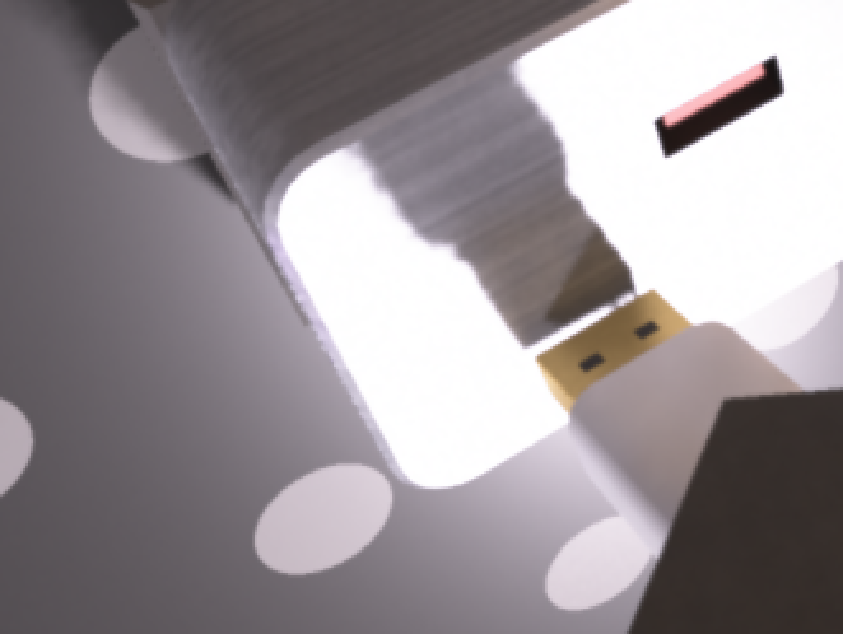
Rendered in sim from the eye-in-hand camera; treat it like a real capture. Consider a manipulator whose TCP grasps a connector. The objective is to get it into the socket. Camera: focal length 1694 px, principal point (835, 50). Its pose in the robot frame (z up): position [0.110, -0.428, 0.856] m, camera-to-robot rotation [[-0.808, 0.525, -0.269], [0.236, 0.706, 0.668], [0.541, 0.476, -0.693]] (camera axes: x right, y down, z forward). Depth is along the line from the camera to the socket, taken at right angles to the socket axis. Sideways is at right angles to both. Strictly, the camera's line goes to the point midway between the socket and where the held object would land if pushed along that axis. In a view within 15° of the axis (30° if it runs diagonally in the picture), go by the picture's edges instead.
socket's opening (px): (720, 106)
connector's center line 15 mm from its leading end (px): (675, 415)
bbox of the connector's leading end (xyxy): [530, 284, 669, 396]
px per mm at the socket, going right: 11.8
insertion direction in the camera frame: [-0.54, -0.48, 0.69]
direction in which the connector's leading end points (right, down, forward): [-0.50, -0.26, 0.83]
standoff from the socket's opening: 2 mm
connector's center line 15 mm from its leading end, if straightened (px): (685, 451)
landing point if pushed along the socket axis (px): (592, 327)
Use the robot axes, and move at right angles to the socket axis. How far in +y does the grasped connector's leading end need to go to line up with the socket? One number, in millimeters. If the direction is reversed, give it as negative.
-14
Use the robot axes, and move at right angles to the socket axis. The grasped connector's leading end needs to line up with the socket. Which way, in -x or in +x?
-x
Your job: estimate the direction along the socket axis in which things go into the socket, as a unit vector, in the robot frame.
[0.00, 0.00, -1.00]
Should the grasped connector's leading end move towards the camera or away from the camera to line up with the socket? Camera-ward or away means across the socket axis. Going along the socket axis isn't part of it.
towards
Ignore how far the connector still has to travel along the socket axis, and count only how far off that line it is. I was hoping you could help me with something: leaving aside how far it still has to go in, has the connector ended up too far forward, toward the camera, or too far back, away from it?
back
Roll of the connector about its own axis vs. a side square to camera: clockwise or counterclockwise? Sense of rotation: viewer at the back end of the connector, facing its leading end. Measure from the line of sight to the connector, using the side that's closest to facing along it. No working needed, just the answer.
clockwise
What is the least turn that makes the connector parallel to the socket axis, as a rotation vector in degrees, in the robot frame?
[-15, 3, 0]
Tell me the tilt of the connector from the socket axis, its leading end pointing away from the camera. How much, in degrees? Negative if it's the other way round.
14
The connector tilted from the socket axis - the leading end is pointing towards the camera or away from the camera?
away
